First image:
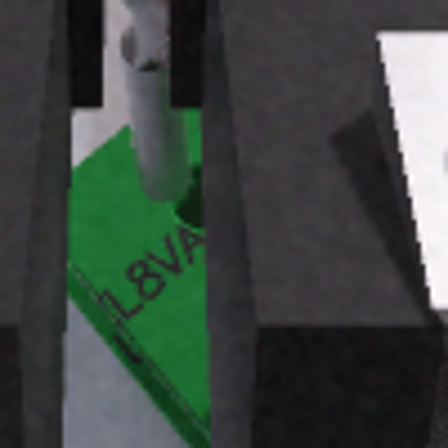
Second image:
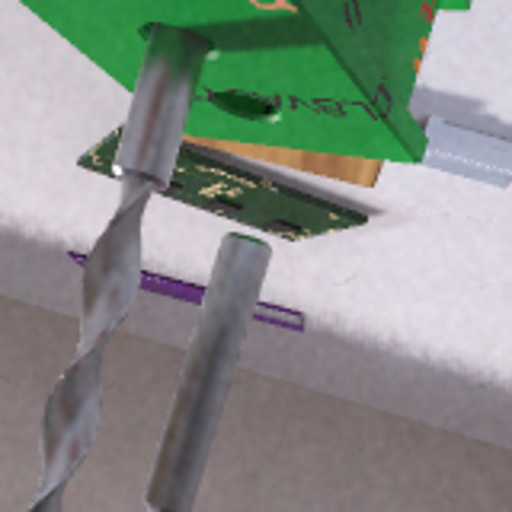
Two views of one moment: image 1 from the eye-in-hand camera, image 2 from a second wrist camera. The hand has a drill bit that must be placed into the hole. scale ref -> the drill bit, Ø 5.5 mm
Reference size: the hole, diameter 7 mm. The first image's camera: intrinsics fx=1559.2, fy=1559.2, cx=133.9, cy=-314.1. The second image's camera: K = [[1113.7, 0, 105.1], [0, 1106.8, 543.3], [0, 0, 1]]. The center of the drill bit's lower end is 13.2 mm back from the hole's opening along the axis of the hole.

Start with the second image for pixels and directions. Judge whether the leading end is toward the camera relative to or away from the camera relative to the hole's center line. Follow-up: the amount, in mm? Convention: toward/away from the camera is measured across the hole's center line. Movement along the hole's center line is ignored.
2.0 mm toward
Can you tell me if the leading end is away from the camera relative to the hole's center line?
No
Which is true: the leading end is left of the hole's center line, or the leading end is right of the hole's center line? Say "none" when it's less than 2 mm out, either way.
Right
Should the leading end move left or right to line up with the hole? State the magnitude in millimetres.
4.2 mm left
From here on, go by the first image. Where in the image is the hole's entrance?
(202, 197)
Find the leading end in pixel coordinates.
(164, 179)
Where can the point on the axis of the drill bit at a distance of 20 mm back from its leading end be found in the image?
(155, 90)
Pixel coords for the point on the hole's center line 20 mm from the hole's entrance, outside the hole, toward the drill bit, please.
(198, 125)
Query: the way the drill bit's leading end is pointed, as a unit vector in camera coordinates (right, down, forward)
[0.06, 0.66, 0.75]
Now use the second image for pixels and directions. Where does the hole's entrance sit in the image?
(245, 107)
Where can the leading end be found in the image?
(249, 238)
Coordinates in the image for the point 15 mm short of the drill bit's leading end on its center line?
(205, 378)
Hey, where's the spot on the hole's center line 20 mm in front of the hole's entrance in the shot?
(190, 294)
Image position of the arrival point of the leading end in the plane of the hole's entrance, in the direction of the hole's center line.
(286, 112)
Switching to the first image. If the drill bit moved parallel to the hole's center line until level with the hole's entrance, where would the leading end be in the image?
(169, 223)
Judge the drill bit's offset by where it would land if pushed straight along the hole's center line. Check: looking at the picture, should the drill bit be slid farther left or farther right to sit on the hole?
Farther right
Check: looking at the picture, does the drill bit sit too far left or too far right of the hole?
Too far left
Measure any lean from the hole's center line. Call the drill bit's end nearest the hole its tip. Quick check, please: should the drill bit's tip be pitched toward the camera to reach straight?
No
